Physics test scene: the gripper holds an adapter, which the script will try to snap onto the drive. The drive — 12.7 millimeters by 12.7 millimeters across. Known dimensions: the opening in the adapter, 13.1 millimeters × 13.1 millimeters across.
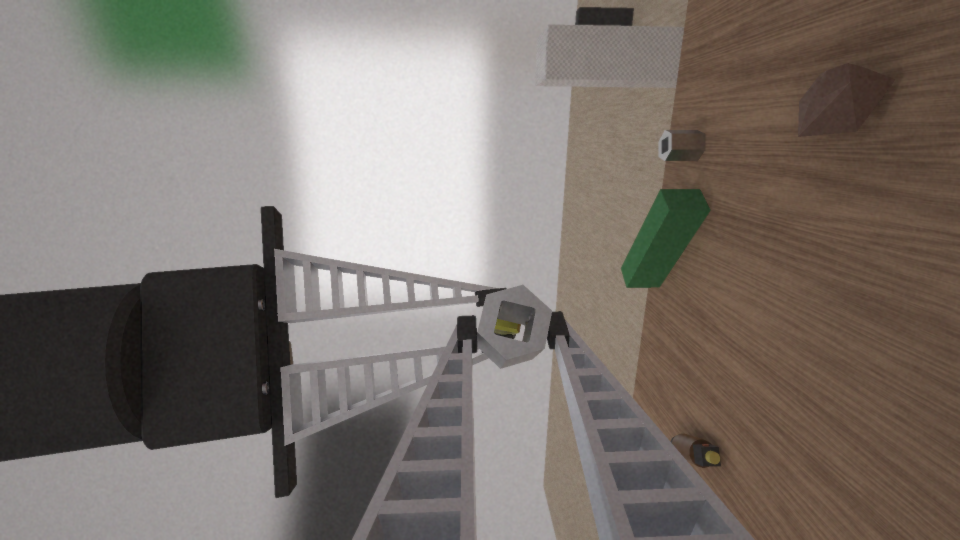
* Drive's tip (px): x=508, y=317
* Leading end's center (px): x=507, y=336
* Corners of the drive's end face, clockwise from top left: x=499, y=303, x=521, y=308, x=518, y=330, x=495, y=326
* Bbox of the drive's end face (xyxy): [495, 303, 521, 330]
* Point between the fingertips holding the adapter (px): x=509, y=320
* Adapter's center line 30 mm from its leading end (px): x=514, y=321
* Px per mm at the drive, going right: 2.2
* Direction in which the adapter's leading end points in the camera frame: [-0.01, 0.32, 0.95]
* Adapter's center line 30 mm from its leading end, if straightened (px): x=516, y=333
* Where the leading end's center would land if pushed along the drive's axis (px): x=505, y=337
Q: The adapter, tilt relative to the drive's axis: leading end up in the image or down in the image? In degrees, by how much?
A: Down, 8 deg
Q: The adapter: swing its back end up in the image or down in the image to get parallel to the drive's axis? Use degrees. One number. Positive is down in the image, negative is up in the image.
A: +8
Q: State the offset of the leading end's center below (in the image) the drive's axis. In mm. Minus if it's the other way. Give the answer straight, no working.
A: +9.1
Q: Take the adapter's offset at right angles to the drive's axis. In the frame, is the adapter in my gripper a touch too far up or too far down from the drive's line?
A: down
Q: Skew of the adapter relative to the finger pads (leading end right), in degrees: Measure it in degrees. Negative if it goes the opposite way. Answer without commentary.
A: -2
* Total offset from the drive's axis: 9.2 mm
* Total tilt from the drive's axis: 8 deg
